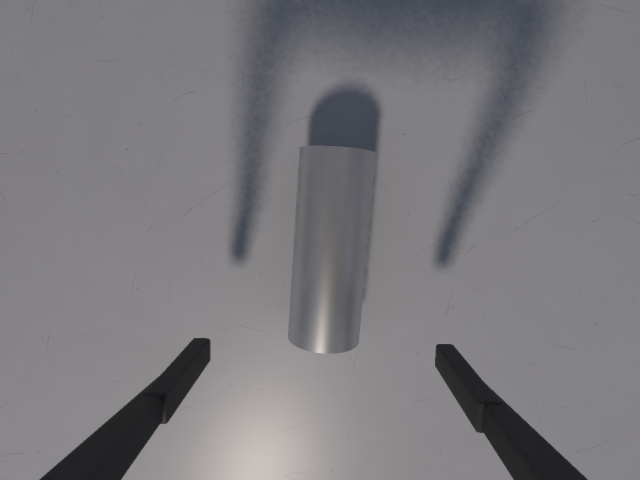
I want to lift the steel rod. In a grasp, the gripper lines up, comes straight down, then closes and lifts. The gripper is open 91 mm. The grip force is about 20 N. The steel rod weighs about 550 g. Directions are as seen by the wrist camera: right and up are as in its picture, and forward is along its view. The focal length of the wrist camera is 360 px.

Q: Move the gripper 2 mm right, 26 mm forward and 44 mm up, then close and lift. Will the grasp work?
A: Yes

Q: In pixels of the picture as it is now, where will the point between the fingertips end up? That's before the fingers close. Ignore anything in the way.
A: (325, 242)

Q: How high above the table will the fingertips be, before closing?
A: 4 mm
